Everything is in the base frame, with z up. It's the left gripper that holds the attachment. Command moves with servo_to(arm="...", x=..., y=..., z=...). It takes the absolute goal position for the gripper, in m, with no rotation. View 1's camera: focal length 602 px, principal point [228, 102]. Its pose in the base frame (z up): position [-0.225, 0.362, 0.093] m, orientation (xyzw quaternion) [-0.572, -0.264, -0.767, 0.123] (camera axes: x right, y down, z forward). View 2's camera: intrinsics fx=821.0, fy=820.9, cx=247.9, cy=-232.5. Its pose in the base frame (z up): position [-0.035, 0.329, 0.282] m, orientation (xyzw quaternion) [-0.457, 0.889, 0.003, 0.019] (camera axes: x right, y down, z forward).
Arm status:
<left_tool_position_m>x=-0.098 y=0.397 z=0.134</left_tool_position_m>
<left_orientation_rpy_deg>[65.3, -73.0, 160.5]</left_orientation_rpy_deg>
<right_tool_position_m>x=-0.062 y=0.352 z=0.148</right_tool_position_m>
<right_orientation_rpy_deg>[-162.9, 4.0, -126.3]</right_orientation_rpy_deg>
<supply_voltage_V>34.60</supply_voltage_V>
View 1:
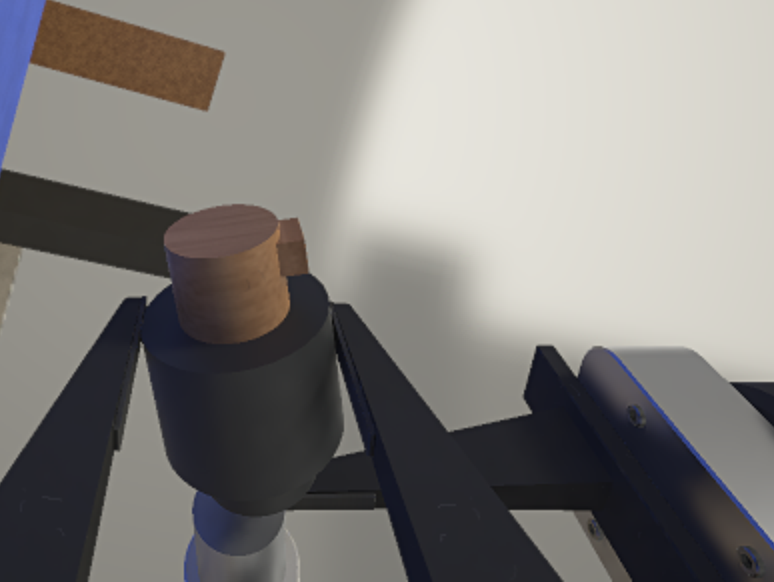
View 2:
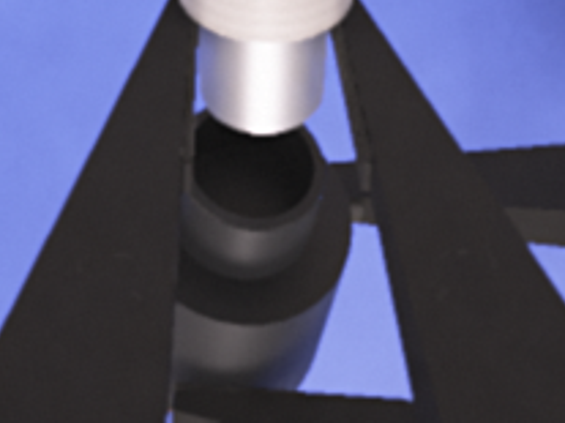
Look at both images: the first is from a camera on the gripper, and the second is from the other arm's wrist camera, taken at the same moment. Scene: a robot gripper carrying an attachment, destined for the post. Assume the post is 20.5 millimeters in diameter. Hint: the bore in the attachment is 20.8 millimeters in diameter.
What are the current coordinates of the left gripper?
x=-0.098 y=0.397 z=0.134
